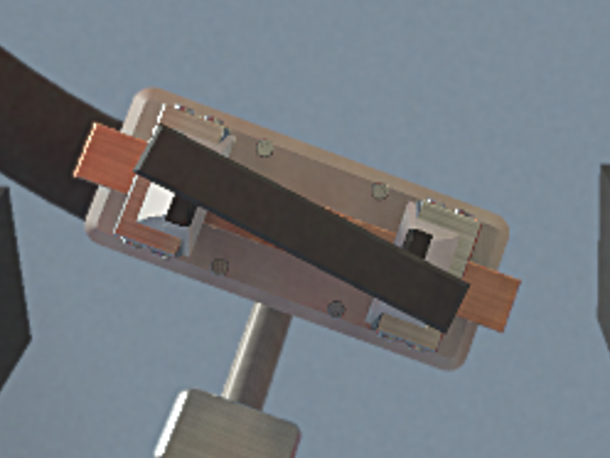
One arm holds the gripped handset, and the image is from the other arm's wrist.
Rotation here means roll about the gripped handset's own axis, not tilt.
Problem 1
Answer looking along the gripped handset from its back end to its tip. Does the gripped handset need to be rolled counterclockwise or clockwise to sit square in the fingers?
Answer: Clockwise
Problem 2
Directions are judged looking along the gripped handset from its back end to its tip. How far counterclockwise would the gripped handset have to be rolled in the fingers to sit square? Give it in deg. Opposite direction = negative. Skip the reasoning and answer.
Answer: -7
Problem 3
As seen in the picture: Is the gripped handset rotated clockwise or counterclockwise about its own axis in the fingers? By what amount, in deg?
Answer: Clockwise, 7 deg
